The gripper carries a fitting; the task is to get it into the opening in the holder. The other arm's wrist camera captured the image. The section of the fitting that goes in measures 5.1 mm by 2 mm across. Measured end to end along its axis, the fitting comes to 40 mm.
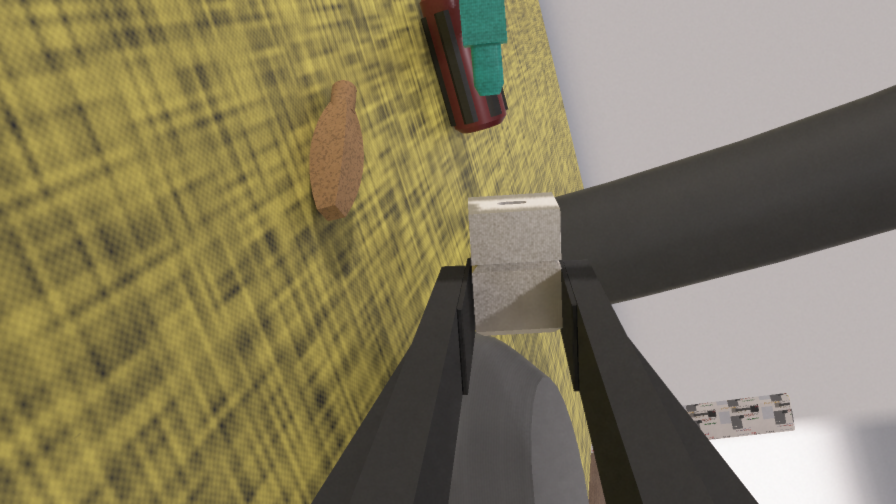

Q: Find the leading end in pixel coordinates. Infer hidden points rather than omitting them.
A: x=489, y=95
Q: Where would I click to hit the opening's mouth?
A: x=511, y=202
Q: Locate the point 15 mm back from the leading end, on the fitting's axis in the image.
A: x=482, y=3
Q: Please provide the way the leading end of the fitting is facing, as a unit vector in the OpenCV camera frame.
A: [0.10, 0.97, 0.21]
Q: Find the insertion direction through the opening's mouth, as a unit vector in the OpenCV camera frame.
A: [0.07, 0.95, 0.30]
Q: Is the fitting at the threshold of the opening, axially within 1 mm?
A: no
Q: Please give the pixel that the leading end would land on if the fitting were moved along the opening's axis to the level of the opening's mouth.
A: x=495, y=206
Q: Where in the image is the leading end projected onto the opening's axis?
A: x=506, y=92
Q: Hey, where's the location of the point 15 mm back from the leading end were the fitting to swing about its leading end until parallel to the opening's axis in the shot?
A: x=485, y=2
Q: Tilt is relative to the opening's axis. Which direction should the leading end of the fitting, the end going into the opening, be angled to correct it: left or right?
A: left
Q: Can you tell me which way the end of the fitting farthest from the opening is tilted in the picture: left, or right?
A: Left
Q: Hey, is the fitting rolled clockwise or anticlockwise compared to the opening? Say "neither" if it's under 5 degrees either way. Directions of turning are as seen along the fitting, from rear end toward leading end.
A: neither
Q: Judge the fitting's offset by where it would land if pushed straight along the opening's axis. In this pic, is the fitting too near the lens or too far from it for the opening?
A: Too near
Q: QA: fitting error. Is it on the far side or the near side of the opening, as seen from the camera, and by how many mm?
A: Near side, 2 mm
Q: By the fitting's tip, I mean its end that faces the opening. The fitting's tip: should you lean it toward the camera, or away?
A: away
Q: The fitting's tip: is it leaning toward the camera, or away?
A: toward
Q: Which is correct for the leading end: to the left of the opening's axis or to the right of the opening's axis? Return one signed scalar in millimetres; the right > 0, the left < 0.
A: -3
